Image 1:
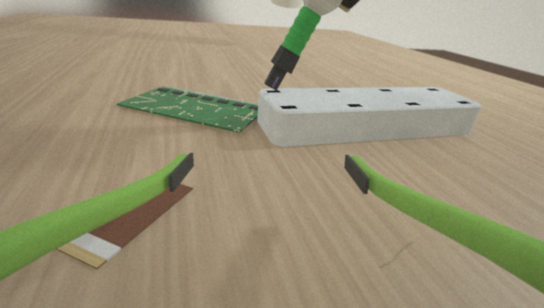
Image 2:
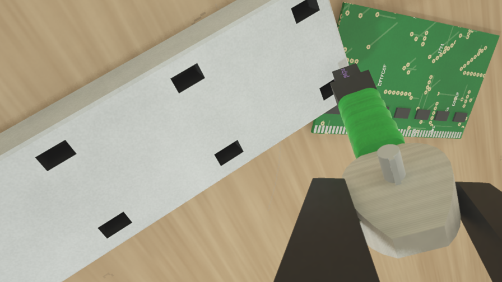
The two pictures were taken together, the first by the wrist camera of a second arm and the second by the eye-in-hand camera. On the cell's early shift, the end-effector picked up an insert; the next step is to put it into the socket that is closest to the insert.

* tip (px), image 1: [270, 86]
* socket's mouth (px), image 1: [273, 91]
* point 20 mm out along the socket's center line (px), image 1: [276, 62]
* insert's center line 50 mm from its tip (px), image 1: [309, 16]
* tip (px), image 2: [345, 72]
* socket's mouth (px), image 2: [332, 87]
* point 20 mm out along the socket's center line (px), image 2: [365, 103]
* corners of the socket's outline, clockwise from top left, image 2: [319, 88], [340, 74], [344, 87], [323, 100]
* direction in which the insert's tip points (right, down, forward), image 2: [0.01, -0.55, 0.83]
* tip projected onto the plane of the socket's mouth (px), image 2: [337, 69]
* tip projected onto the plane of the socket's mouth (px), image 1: [269, 94]

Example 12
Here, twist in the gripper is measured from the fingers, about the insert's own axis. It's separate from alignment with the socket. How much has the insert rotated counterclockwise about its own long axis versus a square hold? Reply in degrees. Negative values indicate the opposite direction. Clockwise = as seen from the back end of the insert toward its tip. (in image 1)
24

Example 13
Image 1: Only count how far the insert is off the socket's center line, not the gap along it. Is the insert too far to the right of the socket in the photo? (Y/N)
N

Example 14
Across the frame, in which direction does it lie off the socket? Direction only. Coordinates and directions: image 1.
left

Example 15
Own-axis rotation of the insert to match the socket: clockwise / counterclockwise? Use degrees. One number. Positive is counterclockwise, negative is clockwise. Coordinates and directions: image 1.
1

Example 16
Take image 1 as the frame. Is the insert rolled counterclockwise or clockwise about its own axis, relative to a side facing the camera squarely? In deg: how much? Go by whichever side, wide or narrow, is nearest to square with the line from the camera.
Can't tell exactly from this view: somewhere between 10° counterclockwise and 46° counterclockwise. A closer look or another angle would help.

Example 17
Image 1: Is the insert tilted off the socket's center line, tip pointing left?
yes

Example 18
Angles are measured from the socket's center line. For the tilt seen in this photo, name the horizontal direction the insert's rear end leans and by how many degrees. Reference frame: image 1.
Right, 25°

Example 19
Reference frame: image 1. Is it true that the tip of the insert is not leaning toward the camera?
No

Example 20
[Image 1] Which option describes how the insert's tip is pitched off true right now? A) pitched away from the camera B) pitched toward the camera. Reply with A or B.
B

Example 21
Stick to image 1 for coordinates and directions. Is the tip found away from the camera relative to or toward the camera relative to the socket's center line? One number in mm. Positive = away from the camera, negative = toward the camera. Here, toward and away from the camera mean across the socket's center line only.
-7

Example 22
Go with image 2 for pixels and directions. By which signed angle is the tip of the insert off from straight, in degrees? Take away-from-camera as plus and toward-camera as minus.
+18°

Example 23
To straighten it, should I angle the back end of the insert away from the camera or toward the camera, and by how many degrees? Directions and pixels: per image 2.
Away from the camera, 18 degrees
